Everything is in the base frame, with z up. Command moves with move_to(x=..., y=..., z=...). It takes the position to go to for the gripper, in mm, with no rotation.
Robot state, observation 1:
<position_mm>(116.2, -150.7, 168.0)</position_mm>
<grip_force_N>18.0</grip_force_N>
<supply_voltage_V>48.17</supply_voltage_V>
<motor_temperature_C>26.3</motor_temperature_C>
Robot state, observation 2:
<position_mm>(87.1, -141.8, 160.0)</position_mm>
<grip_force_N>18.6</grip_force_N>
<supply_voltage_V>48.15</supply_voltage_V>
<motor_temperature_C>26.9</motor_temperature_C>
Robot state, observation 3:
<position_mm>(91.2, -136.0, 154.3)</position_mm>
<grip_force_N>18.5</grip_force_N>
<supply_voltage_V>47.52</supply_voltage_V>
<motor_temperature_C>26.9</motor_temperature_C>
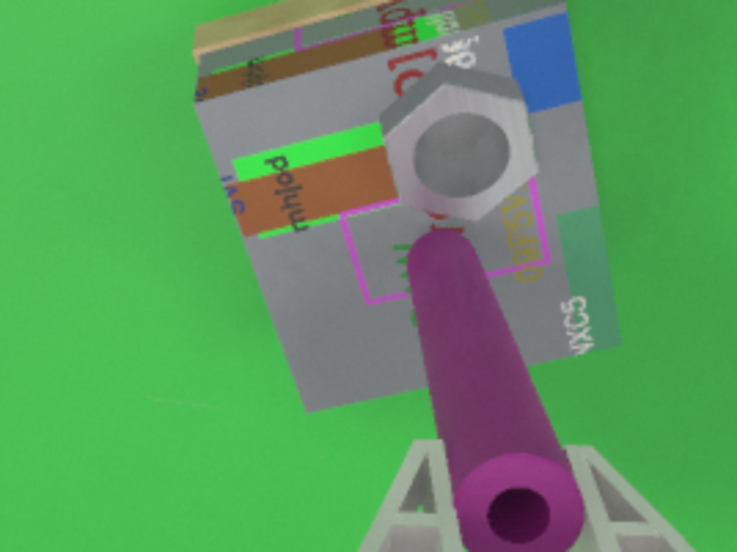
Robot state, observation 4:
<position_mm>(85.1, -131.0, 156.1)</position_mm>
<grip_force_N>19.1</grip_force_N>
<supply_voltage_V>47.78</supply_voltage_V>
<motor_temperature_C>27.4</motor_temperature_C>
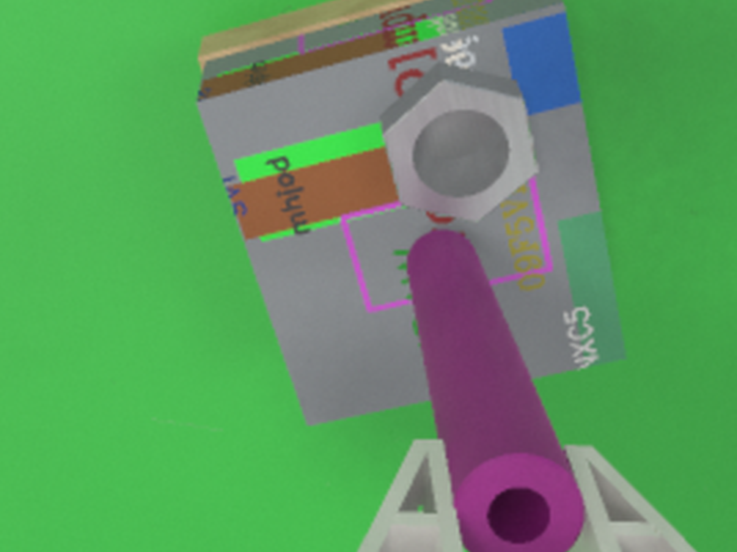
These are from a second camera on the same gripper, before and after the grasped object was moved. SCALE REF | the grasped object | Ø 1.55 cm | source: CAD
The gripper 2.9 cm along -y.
move_to(x=85.1, y=-160.0, z=156.1)

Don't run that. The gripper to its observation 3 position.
move_to(x=91.2, y=-136.0, z=154.3)
